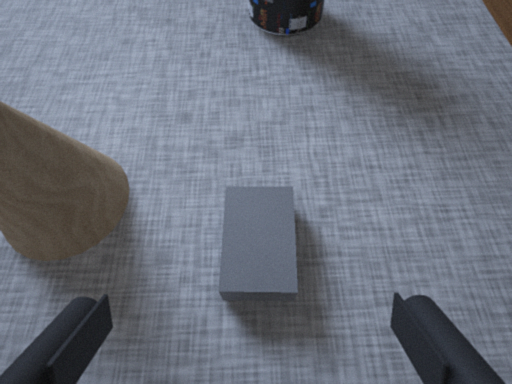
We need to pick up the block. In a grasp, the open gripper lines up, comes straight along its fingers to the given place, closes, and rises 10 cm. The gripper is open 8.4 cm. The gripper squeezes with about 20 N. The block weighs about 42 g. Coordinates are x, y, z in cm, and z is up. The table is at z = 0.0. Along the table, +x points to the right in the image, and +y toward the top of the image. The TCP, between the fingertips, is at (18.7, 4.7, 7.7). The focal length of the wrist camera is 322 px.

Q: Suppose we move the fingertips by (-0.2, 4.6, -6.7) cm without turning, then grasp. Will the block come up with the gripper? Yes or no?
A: Yes

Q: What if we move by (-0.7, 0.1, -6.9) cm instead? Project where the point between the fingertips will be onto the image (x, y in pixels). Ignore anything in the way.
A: (240, 332)

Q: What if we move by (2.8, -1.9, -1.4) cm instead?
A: (343, 383)
